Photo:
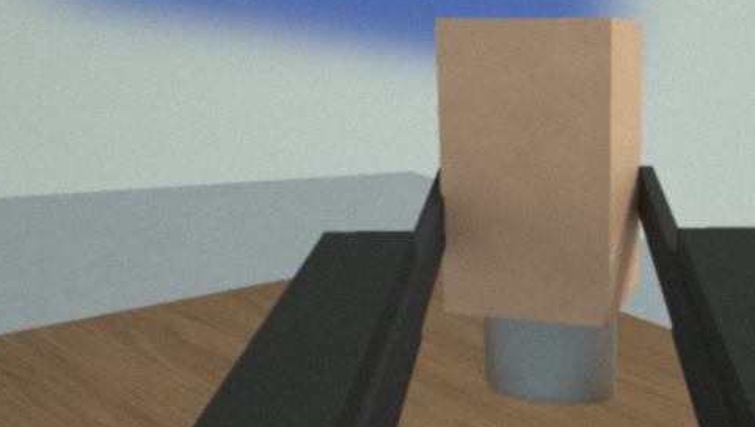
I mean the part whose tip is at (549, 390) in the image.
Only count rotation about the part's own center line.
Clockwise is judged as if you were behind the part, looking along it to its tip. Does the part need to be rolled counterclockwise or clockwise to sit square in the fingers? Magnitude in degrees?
Counterclockwise, 17.3°
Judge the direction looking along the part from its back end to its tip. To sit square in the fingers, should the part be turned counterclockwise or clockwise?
Counterclockwise
